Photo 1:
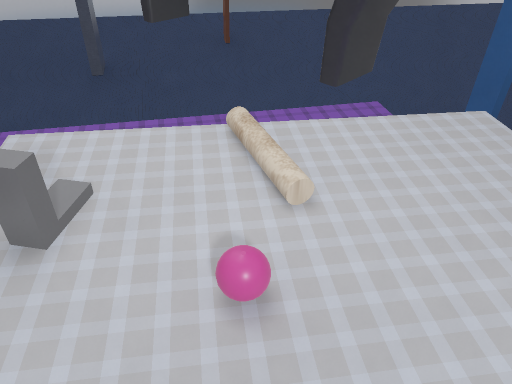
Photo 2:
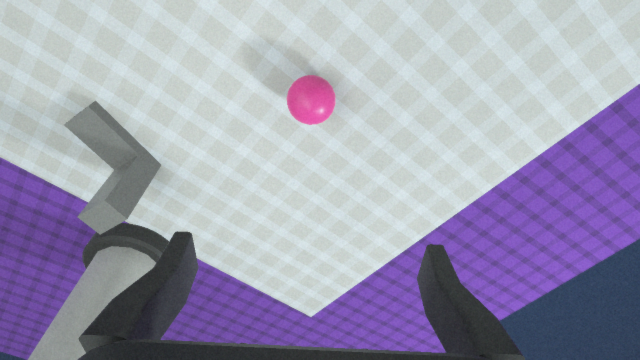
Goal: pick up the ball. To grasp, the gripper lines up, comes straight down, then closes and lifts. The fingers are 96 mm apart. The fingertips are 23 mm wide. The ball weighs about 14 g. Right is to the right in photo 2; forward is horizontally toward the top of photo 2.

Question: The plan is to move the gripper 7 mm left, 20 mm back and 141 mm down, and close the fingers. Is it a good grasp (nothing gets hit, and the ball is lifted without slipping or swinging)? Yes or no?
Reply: No
